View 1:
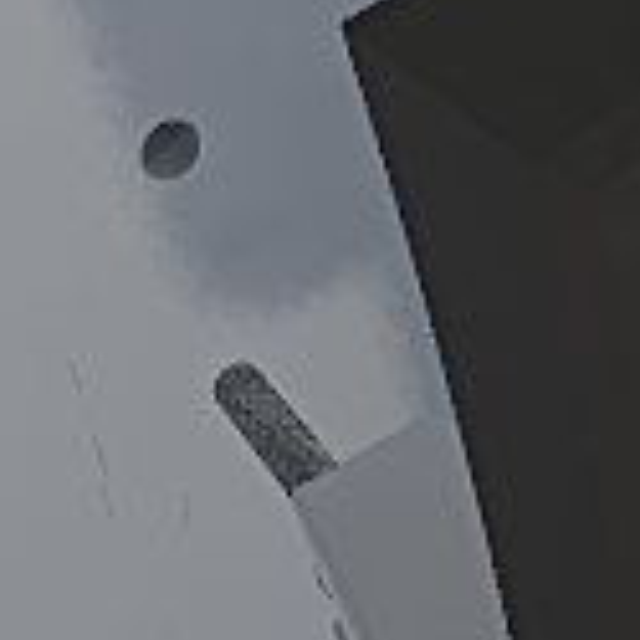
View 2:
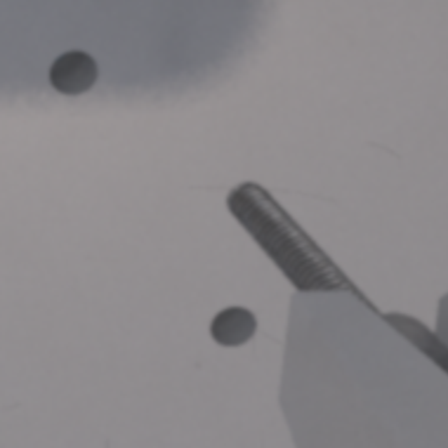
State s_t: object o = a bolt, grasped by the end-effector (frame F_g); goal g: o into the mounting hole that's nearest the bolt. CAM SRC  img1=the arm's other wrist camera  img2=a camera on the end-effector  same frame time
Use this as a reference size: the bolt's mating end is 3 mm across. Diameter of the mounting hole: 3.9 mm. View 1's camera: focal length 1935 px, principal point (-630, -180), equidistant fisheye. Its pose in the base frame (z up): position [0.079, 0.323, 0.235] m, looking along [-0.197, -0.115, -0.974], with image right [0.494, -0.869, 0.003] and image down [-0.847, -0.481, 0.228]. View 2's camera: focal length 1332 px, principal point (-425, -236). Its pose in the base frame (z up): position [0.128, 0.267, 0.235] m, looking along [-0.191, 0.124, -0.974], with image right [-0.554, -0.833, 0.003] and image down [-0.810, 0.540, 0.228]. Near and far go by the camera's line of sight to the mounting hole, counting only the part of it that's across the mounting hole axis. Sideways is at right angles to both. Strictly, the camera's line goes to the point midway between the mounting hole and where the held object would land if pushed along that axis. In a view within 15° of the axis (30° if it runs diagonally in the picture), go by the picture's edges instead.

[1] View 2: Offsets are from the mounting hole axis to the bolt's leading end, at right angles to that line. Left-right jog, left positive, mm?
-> 4 mm
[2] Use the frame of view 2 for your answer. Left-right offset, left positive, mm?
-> -4 mm
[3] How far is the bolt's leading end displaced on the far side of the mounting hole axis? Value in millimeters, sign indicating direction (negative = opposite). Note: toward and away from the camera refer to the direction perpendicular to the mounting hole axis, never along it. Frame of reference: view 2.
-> 8
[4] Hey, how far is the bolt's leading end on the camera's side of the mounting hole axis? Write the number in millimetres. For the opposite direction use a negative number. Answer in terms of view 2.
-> -8
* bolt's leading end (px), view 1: (236, 383)
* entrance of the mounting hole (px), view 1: (170, 150)
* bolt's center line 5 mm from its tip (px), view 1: (272, 428)
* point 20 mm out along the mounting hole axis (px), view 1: (316, 301)
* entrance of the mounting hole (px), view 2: (73, 73)
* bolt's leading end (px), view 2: (246, 199)
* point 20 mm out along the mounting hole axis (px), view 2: (185, 211)
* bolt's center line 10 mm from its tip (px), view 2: (322, 283)
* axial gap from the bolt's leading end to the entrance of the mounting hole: 13 mm
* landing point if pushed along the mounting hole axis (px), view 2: (169, 114)
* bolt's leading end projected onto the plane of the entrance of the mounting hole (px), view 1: (155, 284)
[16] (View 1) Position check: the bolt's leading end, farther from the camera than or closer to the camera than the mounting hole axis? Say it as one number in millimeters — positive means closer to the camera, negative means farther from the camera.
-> -7
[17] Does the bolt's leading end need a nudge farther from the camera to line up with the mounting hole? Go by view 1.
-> no
